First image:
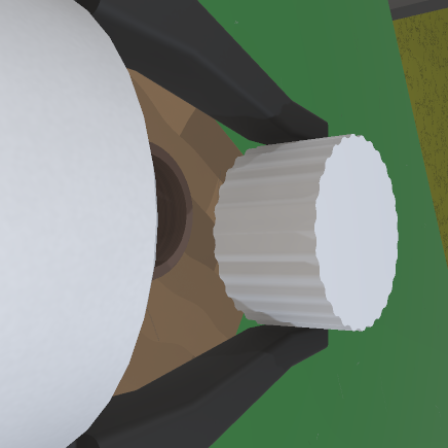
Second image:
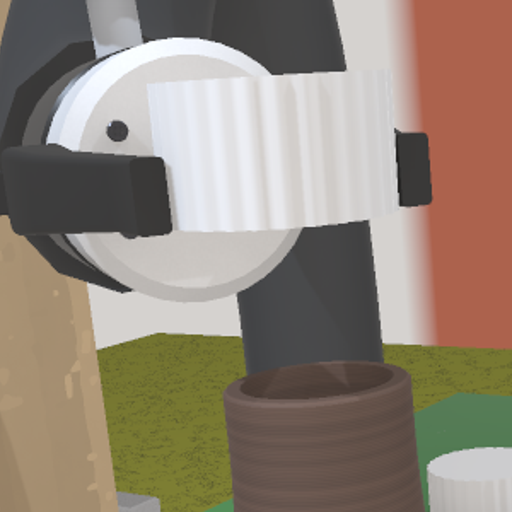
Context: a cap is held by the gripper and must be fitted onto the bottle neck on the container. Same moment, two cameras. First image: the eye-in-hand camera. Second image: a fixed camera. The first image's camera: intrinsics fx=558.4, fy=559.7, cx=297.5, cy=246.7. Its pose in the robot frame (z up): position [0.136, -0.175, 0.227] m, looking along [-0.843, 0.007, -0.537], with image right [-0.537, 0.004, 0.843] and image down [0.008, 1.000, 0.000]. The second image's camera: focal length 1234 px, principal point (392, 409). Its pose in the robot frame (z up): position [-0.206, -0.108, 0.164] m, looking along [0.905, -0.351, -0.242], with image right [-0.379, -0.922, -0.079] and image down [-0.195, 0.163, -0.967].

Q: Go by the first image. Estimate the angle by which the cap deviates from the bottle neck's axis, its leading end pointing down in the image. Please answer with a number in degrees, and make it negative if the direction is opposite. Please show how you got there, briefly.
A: Leading end at (270, 235)
20 mm back along its center line: (340, 233)
If it were straight, that would be at (340, 234)
The difference has a component of 1.0 px up in the image
At about 4.27 px/mm, that's 1.0 / 4.27 = 0.2 mm
Its rear end leans asin(0.2 / 20) = 1° that way, so its leading end points down in the image
Answer: 1
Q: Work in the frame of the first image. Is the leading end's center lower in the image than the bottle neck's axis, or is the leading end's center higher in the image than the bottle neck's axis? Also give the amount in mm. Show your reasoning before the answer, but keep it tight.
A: Leading end at (270, 235), bottle neck at (145, 210)
Gap along the axis ≈ 34.8 mm
Pushed straight on, it lands at (171, 236)
Its miss has a component of 26.9 px down in the image
Scale that way ≈ 3.59 px/mm
Offset = 26.9 / 3.59 = 7.5 mm
Answer: lower, 7.5 mm
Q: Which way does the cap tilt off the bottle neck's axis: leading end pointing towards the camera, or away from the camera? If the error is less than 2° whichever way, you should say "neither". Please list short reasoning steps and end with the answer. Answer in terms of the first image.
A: If it were straight, the cap would be seen about 55° from end-on
It's seen about 56° from end-on
Its rear end leans 56 - 55 = 1° away from the camera, so its leading end points towards the camera
Answer: neither
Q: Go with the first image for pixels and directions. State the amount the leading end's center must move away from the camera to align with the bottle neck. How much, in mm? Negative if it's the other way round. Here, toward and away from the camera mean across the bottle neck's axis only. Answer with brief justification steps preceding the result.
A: The first image: leading end at (270, 235), bottle neck at (145, 210)
The second image: leading end at (281, 216), bottle neck at (316, 380)
Let g be the gap along the axis, d the offset away from the first image's camera, and s the offset downward in the first image
s ≈ 7.5 mm
In the first image it looks 30.1 mm out along the axis: 0.67 g + 0.74 d - 0.03 s = 30.1
In the second image it looks 31.6 mm out along the axis: 0.98 g - 0.2 d - 0.08 s = 31.6
Solving: g = 34.8 mm, d = 9.5 mm
Answer: -9.5
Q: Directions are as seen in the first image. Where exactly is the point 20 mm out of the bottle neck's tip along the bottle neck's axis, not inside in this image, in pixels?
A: (200, 208)
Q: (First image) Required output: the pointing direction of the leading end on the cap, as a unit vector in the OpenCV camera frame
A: [-0.85, 0.01, 0.52]
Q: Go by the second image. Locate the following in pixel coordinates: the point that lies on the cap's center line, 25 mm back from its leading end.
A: (270, 80)
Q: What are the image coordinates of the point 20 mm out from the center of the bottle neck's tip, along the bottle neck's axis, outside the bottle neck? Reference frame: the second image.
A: (307, 283)
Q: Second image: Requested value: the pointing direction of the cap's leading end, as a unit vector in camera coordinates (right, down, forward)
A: [0.06, 0.96, 0.26]
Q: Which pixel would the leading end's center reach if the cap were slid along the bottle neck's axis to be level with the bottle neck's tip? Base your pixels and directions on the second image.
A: (298, 394)
